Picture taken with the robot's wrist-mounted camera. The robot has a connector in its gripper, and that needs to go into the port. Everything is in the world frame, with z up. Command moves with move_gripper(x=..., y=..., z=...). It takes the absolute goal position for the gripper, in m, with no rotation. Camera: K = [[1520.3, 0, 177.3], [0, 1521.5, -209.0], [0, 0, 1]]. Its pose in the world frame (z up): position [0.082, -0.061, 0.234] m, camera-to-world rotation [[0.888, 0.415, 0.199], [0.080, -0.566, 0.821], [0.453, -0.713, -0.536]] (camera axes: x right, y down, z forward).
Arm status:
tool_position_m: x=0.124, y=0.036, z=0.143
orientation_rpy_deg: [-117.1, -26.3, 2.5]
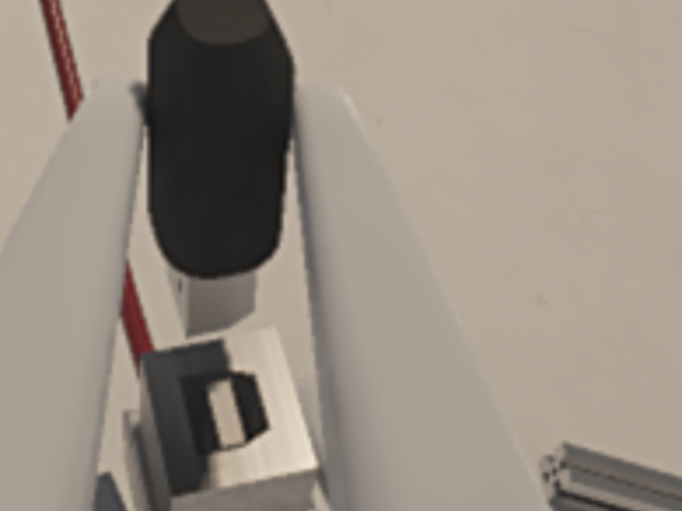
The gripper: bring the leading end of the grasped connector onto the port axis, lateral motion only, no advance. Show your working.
Now at x=0.124, y=0.036, z=0.143
Move by x=0.002, y=-0.009, z=0.000
x: 0.124 + 0.002 = 0.126
y: 0.036 - 0.009 = 0.027
z: 0.143 + 0.000 = 0.143
Answer: move_gripper(x=0.126, y=0.027, z=0.143)
